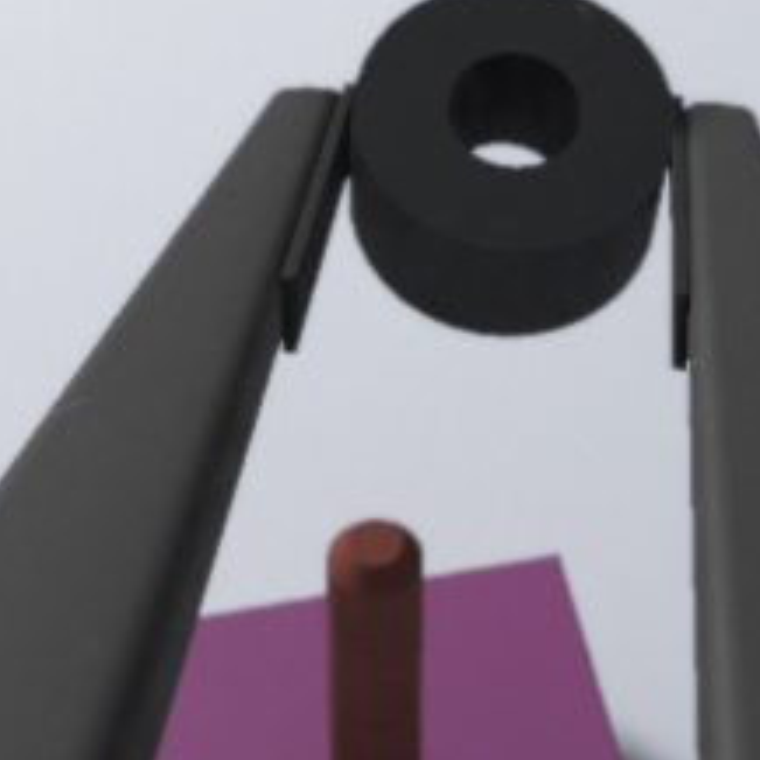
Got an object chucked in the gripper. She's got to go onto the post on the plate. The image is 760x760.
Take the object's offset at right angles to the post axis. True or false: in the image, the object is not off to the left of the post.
True

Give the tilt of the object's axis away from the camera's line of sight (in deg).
33

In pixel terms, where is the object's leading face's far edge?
(503, 72)

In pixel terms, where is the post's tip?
(375, 542)

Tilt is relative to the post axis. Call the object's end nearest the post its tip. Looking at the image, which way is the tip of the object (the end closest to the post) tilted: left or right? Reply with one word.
left

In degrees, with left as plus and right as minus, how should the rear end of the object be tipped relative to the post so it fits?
+2°

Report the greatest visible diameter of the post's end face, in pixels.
56

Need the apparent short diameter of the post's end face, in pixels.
45

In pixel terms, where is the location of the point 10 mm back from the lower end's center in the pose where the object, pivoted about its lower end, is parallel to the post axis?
(506, 83)

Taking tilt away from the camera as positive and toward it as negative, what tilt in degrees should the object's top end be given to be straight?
+16°

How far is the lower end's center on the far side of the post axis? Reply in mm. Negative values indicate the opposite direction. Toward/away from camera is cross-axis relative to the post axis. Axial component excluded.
-4.2

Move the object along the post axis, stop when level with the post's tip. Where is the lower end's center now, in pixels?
(490, 586)

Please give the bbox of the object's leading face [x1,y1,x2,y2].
[348, 72, 655, 340]

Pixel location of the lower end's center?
(503, 199)

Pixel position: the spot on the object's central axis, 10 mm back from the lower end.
(513, 115)
